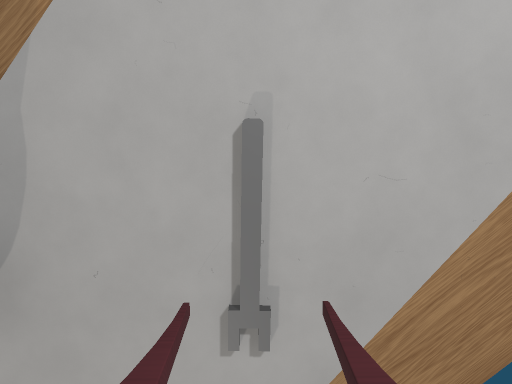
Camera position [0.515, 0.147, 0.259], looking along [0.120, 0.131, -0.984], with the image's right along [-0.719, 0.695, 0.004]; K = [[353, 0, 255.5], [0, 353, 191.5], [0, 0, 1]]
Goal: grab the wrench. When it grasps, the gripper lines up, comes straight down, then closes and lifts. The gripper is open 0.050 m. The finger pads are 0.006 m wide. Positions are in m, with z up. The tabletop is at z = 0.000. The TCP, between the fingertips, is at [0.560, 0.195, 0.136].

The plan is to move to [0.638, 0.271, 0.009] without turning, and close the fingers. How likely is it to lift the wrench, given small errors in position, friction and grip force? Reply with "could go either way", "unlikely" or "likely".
unlikely

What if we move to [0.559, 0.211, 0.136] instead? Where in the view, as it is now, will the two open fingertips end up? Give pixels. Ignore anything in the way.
[222, 332] and [353, 331]

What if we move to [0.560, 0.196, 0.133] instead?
[192, 307] and [323, 305]

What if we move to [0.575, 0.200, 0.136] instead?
[172, 340] and [302, 339]
